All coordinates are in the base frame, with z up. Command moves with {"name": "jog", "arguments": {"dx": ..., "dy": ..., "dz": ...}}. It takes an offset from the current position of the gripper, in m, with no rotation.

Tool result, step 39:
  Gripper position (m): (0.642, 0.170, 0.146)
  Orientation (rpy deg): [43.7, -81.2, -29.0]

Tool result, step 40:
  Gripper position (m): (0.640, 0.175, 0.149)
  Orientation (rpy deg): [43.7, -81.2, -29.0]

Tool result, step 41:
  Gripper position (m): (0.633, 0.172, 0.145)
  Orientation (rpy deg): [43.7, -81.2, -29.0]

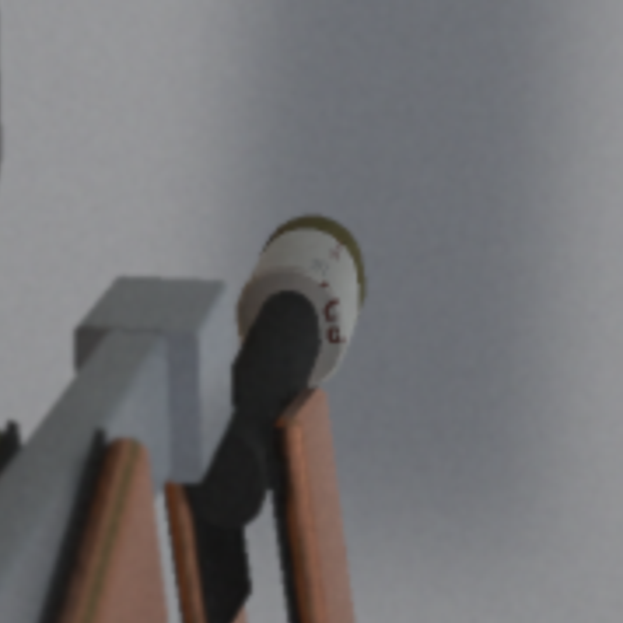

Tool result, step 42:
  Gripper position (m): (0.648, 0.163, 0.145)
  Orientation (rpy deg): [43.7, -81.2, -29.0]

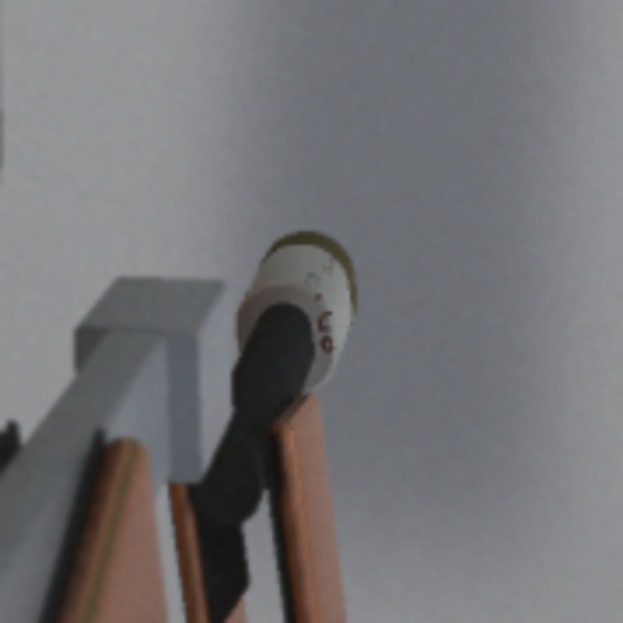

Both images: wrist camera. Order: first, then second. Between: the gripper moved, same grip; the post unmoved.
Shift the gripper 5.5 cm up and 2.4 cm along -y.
{"name": "jog", "arguments": {"dx": 0.000, "dy": -0.024, "dz": 0.055}}
